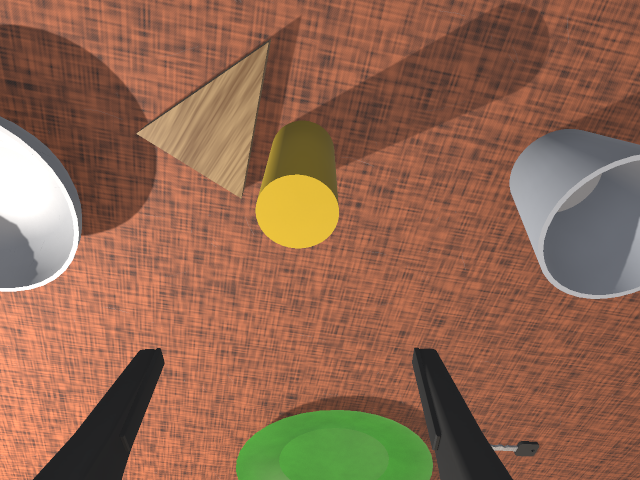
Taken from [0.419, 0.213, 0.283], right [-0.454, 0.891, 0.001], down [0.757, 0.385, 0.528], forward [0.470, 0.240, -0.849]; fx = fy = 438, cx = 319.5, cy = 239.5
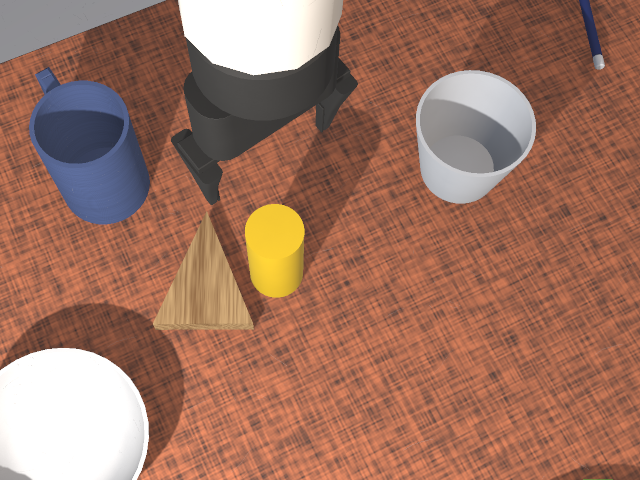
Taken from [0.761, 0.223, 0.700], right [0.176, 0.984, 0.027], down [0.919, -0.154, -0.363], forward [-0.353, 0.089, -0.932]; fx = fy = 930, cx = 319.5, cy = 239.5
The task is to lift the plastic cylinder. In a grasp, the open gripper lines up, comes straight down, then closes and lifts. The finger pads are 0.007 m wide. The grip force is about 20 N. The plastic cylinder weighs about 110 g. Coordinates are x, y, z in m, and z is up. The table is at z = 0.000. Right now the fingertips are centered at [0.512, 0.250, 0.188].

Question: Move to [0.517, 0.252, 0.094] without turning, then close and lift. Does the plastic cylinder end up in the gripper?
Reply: No
